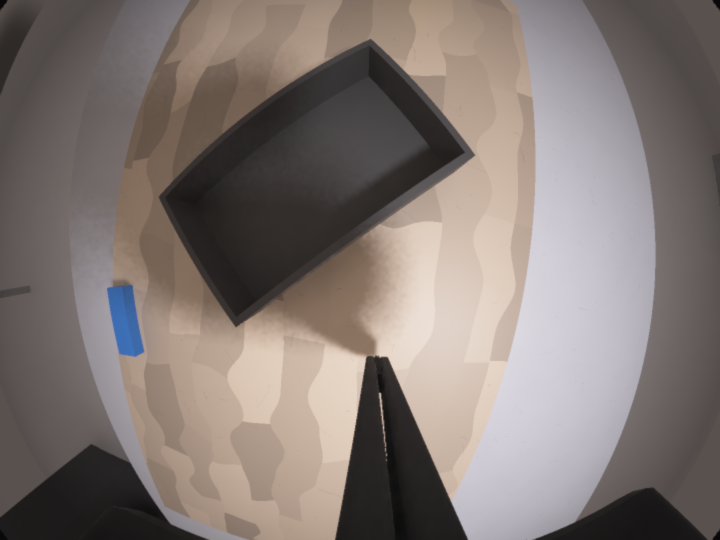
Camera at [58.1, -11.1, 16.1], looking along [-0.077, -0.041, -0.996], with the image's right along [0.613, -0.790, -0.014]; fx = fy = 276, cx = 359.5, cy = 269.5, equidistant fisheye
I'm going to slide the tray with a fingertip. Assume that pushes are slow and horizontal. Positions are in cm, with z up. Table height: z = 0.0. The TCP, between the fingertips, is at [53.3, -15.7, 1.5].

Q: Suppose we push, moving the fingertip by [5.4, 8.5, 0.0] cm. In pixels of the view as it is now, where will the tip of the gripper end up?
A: [315, 194]

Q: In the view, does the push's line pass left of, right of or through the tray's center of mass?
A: Through it

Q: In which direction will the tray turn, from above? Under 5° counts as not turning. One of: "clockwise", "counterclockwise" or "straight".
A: straight

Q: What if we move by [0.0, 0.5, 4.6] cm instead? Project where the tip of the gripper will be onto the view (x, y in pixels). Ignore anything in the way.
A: [372, 402]

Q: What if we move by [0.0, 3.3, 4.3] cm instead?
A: [318, 361]
